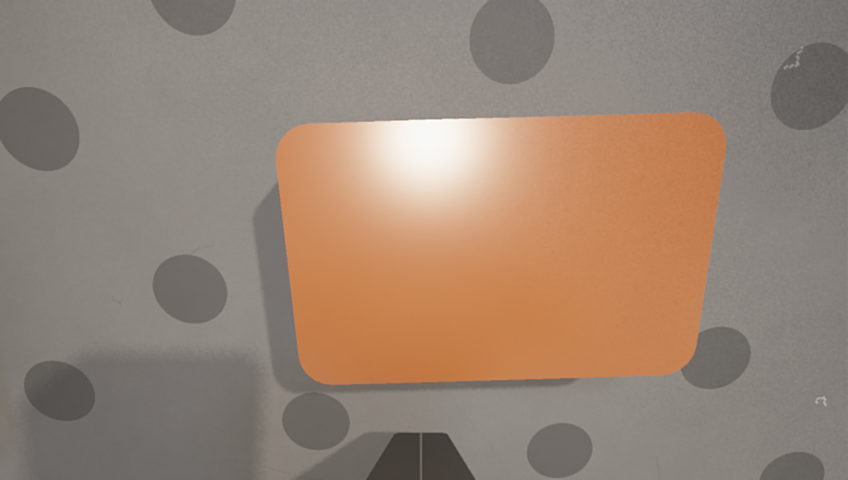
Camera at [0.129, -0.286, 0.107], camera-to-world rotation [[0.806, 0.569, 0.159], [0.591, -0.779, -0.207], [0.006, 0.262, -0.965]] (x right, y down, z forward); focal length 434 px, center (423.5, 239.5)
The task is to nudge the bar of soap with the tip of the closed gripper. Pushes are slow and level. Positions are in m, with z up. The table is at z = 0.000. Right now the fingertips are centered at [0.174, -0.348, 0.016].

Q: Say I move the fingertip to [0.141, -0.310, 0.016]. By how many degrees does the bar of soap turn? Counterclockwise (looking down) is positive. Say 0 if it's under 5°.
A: -24

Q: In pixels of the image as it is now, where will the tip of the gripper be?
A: [404, 247]

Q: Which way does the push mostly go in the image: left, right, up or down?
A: up

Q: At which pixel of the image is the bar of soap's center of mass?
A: [489, 243]

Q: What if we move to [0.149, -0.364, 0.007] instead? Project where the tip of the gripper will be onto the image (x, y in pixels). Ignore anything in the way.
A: [310, 412]

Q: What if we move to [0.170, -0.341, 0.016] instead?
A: [426, 412]

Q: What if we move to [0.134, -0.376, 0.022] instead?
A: [212, 453]
